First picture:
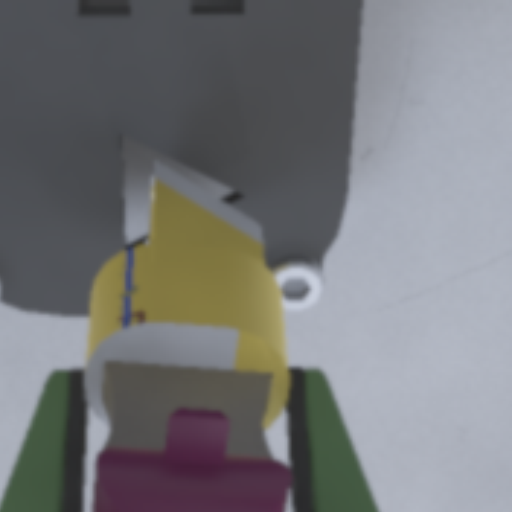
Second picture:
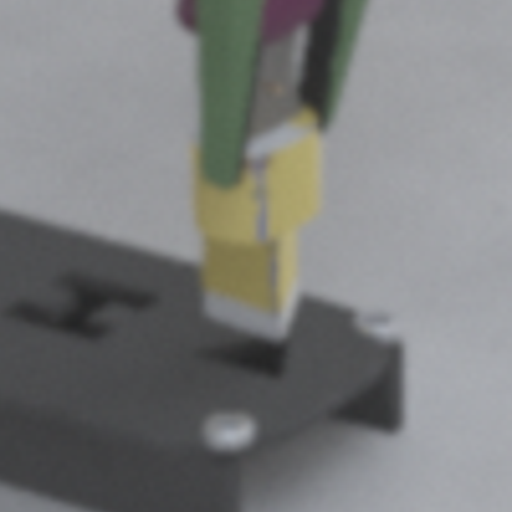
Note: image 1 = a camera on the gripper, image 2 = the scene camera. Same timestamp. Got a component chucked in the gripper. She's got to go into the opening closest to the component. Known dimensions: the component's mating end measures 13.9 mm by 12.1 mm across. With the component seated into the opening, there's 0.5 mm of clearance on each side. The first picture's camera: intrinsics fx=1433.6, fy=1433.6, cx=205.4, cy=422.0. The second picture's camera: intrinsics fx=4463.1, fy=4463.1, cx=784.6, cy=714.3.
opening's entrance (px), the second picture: (253, 354)

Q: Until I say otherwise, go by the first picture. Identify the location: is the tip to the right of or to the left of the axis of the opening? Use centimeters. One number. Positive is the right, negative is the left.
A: 0.25

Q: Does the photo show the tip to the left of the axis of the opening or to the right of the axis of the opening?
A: right
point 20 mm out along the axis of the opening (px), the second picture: (248, 224)
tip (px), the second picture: (261, 319)
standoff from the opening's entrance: 0.44 cm
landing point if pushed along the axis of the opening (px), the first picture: (187, 195)
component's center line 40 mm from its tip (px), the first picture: (186, 466)
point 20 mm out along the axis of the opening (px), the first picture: (162, 303)
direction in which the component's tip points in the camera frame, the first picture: [-0.01, -0.65, 0.76]
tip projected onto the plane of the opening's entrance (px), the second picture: (262, 347)
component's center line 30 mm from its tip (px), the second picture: (253, 122)
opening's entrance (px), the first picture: (164, 196)
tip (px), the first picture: (187, 217)

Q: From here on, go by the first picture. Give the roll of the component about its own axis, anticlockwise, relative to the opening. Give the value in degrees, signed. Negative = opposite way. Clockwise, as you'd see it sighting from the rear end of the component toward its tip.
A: -6

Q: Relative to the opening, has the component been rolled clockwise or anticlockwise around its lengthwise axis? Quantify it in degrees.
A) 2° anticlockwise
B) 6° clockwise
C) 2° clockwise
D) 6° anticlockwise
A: B
